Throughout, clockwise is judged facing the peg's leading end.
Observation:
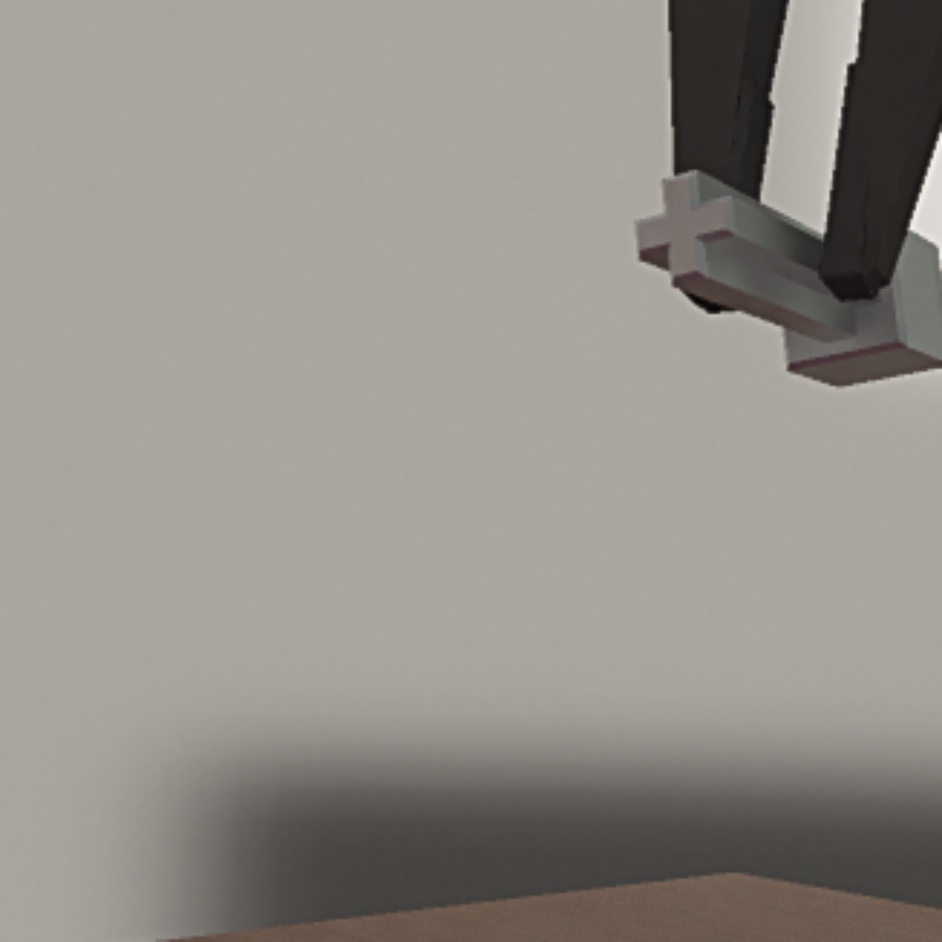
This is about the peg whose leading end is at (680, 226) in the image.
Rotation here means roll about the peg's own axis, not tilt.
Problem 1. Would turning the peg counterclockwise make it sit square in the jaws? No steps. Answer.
no
